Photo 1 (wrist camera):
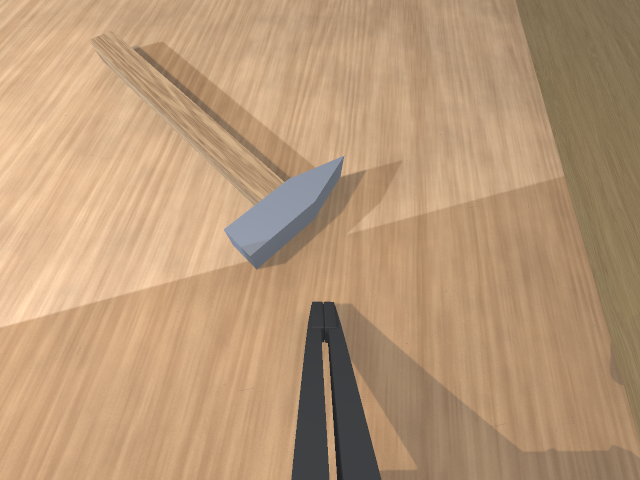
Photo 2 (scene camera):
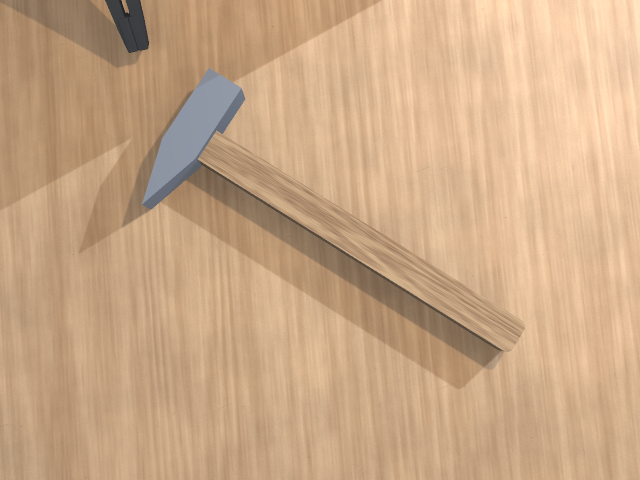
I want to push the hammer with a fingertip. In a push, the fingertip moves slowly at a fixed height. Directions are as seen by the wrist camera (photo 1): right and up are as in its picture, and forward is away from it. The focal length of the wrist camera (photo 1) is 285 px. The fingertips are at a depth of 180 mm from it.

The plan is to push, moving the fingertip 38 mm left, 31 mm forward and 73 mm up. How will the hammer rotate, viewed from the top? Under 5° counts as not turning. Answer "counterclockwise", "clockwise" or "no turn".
no turn

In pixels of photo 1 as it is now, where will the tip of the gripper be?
(271, 199)

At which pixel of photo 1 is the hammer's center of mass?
(268, 197)

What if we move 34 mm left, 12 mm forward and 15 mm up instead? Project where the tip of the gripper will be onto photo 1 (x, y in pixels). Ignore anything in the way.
(271, 282)

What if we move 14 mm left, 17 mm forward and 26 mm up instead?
(301, 264)

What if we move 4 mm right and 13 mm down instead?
(328, 329)

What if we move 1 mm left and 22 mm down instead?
(321, 343)
